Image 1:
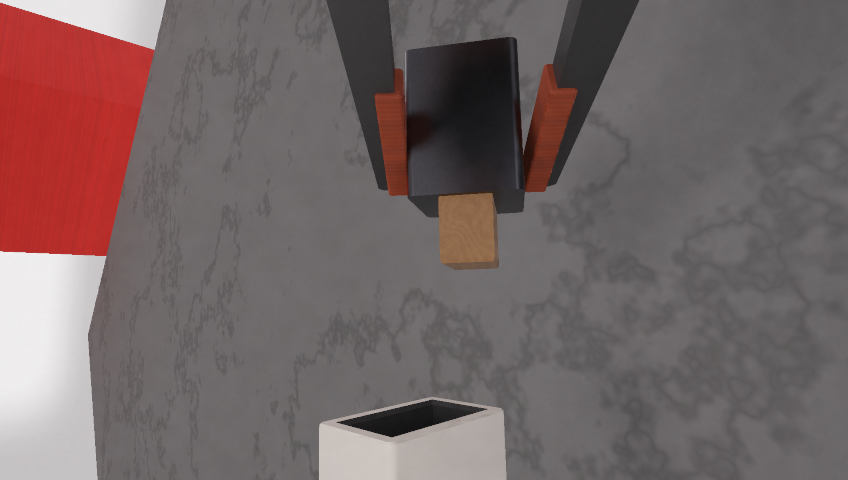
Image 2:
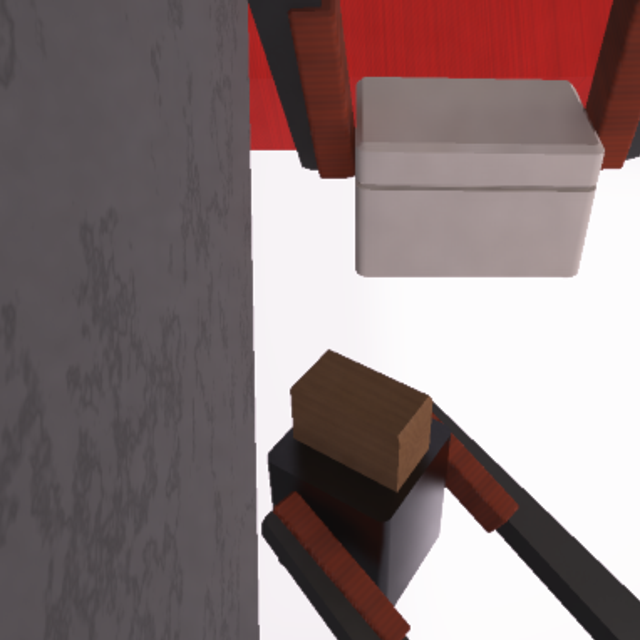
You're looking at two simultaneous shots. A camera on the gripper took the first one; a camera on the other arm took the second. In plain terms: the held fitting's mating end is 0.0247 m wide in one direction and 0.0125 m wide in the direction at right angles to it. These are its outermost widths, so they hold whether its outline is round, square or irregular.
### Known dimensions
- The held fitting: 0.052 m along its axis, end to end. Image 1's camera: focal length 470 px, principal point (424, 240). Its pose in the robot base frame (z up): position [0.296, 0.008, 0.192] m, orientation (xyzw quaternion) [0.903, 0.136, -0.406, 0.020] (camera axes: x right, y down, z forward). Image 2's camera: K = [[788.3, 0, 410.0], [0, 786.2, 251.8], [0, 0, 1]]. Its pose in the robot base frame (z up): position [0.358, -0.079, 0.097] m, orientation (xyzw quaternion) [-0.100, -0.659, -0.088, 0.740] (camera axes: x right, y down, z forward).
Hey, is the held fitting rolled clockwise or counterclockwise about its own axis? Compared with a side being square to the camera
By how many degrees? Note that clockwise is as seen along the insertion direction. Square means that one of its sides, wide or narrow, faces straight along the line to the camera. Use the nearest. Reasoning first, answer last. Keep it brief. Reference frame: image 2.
Across its tip, its midline runs from (311, 366) to (414, 415)
Square to the camera, that would run from (299, 390) to (422, 389)
So it's rolled about 33° counterclockwise
So: 33° counterclockwise

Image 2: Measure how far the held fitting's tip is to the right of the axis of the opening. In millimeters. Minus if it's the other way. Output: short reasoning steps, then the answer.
Tip at (361, 390), opening at (461, 235)
Gap along the axis ≈ 33.7 mm
Pushed straight in, it lands at (361, 249)
Its miss has a component of 98.7 px left
Scale that way ≈ 5.93 px/mm
Offset = 98.7 / 5.93 = 16.6 mm
So: -16.6

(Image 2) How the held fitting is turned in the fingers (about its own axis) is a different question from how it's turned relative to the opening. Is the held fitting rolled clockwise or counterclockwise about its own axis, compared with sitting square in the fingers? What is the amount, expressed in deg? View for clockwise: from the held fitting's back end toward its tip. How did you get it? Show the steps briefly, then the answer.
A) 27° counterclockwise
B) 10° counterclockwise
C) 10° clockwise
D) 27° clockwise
Across its tip, its midline runs from (311, 366) to (414, 415)
Square in the fingers, that would run from (318, 360) to (407, 422)
So it's rolled about 10° clockwise
So: C

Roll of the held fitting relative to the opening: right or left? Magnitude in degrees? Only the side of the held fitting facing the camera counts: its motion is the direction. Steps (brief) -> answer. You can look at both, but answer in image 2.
Across its tip, its midline runs from (311, 366) to (414, 415)
Matched to the opening, that would run from (299, 390) to (422, 389)
So it's rolled about 33° left
So: 33° left

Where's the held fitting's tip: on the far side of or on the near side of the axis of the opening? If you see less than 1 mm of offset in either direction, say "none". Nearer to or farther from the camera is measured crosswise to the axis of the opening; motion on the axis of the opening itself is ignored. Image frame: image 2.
Near side
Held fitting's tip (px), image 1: (472, 266)
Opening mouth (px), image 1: (415, 415)
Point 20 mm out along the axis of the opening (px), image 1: (413, 324)
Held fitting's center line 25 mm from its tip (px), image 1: (468, 169)
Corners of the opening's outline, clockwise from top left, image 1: (342, 422), (432, 400), (482, 409), (392, 435)
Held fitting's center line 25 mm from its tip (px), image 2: (360, 472)
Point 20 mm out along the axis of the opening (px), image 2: (452, 322)
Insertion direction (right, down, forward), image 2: [0.04, -0.80, -0.60]
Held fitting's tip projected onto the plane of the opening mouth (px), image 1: (477, 404)
